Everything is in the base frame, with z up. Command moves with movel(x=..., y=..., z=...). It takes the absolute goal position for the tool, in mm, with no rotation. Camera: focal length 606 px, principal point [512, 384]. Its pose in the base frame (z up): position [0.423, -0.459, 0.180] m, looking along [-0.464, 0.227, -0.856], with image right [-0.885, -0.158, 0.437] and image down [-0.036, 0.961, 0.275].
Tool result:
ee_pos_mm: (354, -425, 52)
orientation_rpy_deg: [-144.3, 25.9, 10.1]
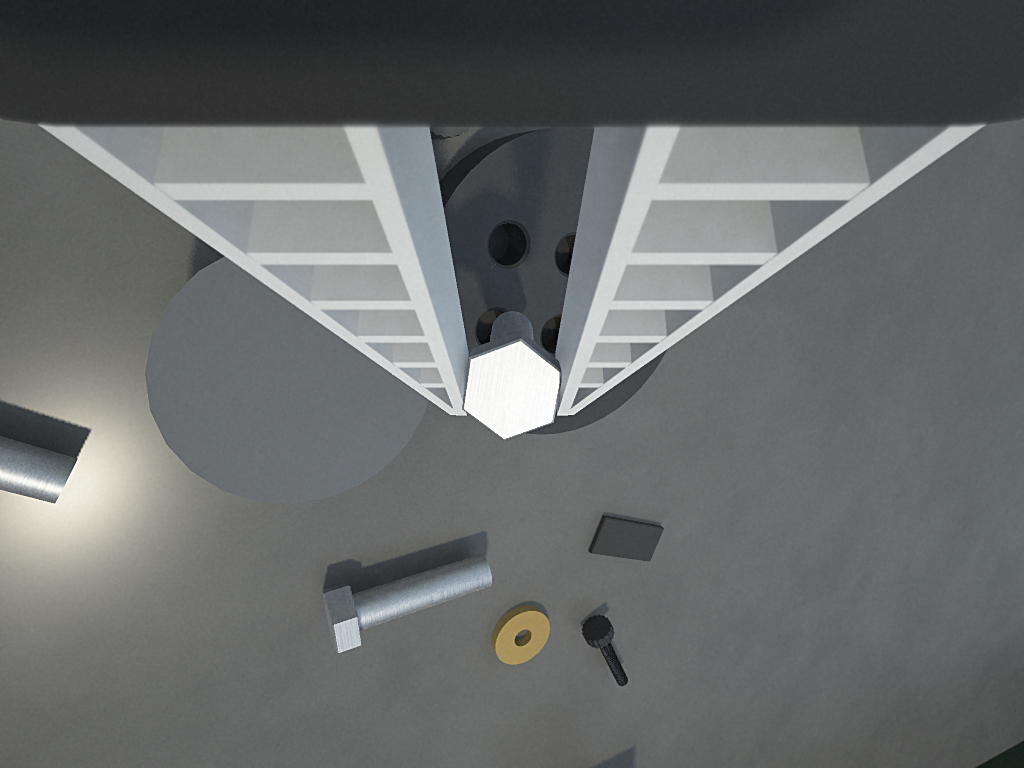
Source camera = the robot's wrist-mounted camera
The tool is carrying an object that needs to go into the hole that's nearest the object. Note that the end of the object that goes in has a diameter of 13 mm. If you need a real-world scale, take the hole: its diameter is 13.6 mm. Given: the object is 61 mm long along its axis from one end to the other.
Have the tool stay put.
movel(x=354, y=-425, z=52)

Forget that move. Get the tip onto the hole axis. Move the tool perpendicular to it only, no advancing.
movel(x=354, y=-423, z=52)
